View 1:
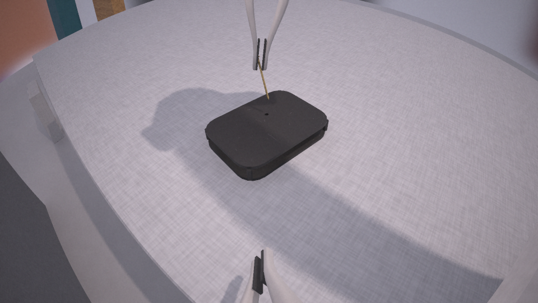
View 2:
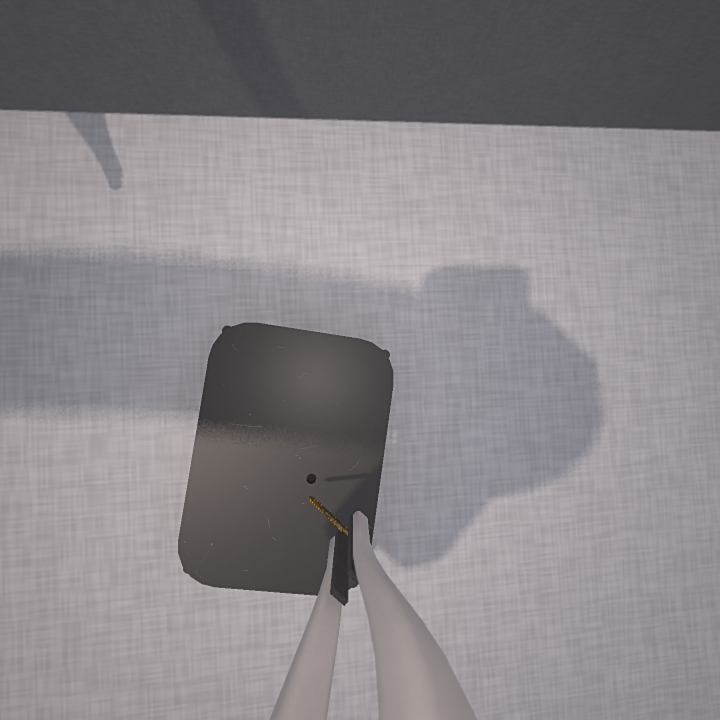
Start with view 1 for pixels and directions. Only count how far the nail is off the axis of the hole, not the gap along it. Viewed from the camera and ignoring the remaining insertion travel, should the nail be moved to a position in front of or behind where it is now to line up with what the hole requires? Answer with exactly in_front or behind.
in_front
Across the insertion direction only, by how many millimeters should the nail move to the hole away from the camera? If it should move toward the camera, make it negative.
-1.7 mm
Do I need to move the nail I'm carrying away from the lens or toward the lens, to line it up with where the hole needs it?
I need to move it toward the lens.
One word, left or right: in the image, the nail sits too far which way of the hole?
right
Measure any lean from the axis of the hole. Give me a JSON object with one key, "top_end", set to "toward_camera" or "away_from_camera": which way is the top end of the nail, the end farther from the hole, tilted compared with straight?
{"top_end": "away_from_camera"}
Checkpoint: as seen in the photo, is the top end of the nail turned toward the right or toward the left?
left
